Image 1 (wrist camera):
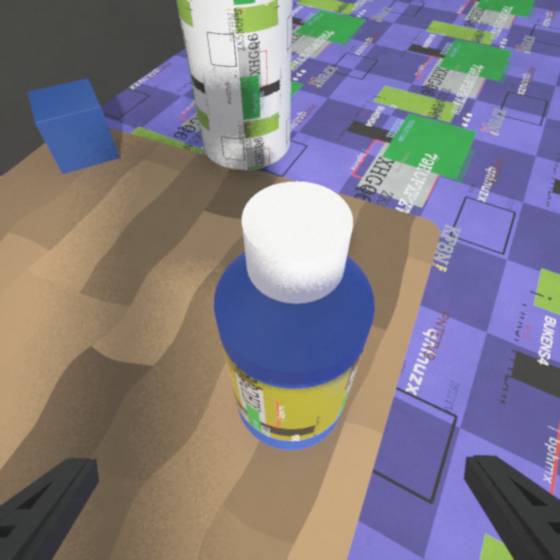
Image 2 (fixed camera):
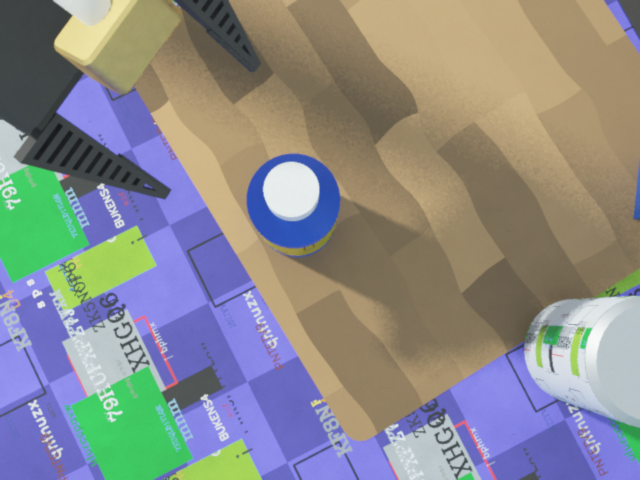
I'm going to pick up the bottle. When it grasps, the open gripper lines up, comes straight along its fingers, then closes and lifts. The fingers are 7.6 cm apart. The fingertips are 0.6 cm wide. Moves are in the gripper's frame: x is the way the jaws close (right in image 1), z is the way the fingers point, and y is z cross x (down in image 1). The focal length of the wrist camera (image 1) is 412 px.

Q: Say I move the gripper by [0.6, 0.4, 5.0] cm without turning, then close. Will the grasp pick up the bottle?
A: No.

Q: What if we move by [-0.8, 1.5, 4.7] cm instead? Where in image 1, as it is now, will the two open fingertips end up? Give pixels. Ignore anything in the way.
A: [140, 410] and [372, 408]

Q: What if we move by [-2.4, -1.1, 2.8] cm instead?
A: [48, 364] and [332, 362]

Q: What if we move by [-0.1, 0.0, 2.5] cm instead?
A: [133, 404] and [417, 403]

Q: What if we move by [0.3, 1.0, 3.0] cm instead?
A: [158, 427] and [424, 425]

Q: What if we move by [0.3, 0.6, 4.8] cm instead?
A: [171, 386] and [406, 384]

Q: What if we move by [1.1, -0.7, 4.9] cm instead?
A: [194, 344] and [432, 342]
